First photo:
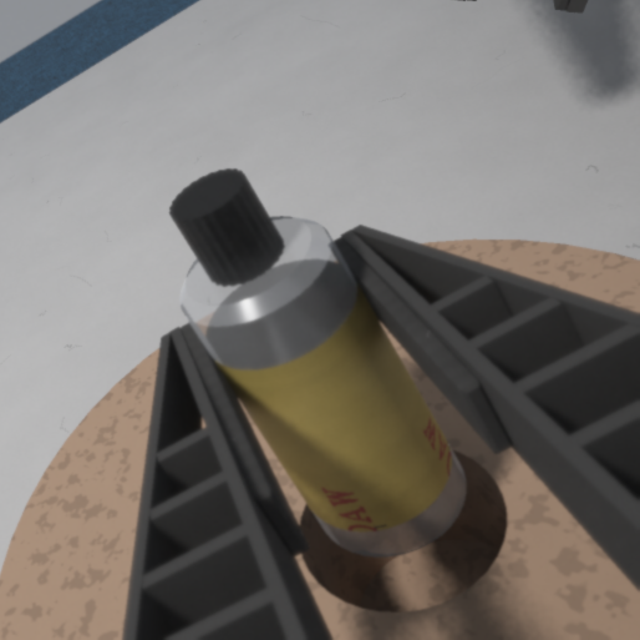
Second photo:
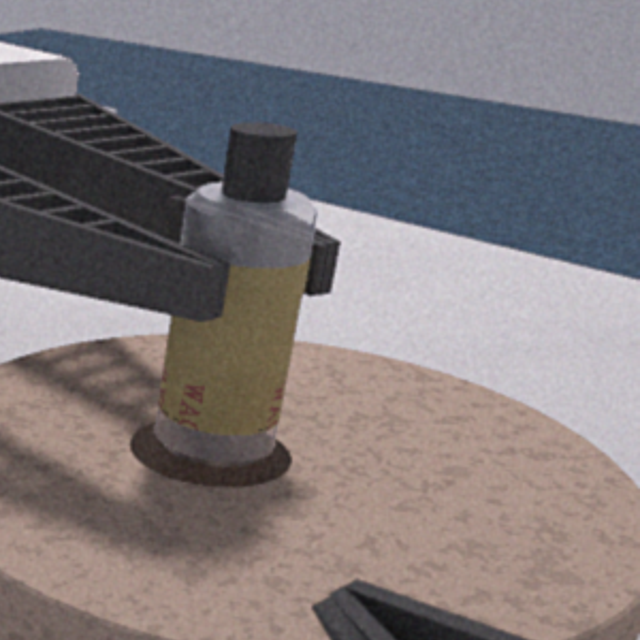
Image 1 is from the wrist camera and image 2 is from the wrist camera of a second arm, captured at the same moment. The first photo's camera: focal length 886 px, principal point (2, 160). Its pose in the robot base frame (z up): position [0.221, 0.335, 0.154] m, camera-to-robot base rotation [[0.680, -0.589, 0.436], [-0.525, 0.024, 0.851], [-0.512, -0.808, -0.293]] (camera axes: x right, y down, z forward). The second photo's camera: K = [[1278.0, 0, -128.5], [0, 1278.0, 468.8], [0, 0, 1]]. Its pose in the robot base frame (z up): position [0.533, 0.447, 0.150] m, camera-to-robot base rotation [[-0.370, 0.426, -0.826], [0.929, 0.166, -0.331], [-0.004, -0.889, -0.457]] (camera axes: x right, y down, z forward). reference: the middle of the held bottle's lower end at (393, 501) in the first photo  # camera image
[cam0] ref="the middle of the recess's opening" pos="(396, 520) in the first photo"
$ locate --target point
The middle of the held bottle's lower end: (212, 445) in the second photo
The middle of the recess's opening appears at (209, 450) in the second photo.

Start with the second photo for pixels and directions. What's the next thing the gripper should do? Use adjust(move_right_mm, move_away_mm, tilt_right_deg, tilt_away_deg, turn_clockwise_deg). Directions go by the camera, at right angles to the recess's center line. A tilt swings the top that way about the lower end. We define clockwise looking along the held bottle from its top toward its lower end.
adjust(-0.4, 1.8, -2, -1, 0)
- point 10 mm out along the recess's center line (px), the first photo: (372, 476)
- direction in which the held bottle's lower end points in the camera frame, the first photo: [0.54, 0.79, 0.28]
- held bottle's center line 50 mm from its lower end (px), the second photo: (252, 199)
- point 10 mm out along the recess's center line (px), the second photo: (215, 405)
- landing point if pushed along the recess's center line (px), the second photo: (211, 454)
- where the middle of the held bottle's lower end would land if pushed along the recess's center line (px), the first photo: (398, 510)
